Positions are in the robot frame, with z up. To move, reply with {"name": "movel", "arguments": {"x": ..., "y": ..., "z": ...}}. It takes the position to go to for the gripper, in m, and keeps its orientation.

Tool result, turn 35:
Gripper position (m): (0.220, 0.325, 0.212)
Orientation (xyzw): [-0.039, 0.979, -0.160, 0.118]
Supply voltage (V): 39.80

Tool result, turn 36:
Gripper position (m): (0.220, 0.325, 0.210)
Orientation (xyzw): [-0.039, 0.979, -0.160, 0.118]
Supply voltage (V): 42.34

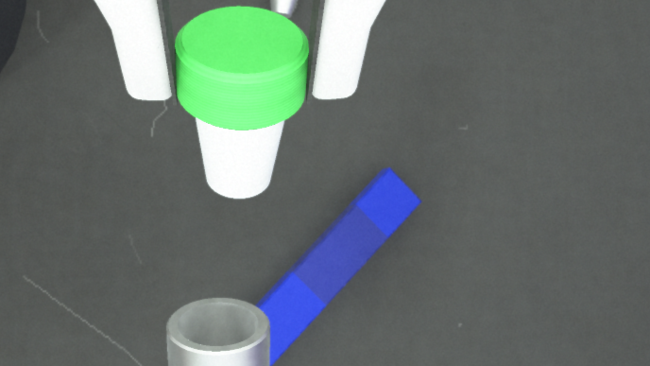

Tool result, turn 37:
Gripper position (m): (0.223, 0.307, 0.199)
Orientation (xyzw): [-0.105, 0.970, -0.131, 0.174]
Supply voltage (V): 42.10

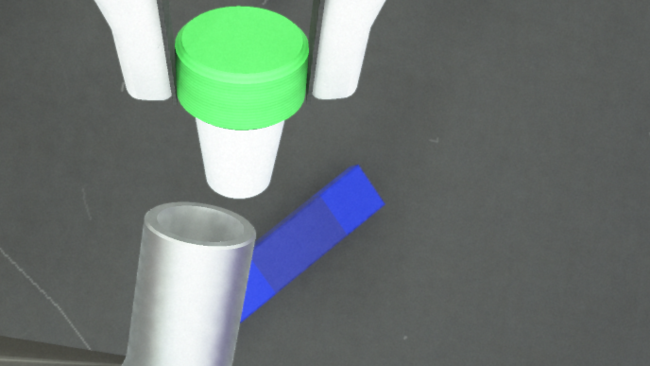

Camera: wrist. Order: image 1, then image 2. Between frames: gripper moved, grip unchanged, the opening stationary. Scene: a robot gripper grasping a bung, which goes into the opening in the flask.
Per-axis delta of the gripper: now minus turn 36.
(0.003, -0.018, -0.011)
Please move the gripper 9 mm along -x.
{"name": "movel", "arguments": {"x": 0.214, "y": 0.307, "z": 0.199}}
